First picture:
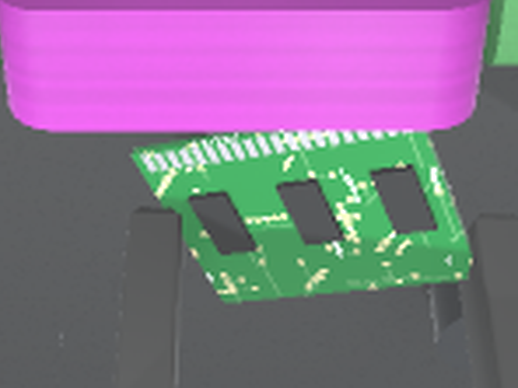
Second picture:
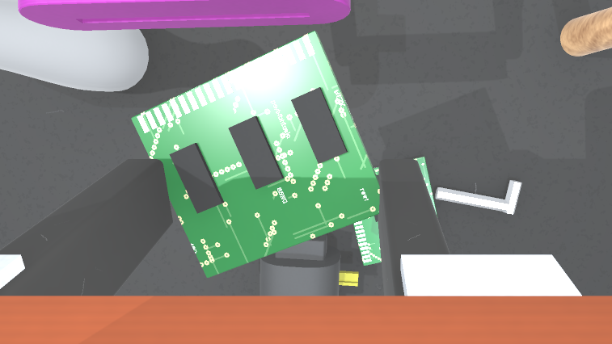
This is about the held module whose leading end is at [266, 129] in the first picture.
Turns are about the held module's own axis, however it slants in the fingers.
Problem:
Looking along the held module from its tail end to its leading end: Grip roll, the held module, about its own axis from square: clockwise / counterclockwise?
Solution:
Counterclockwise

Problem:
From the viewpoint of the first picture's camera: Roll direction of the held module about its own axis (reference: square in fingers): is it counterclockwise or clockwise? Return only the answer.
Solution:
Clockwise

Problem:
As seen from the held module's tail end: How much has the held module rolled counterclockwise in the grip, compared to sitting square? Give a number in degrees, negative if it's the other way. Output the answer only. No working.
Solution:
9
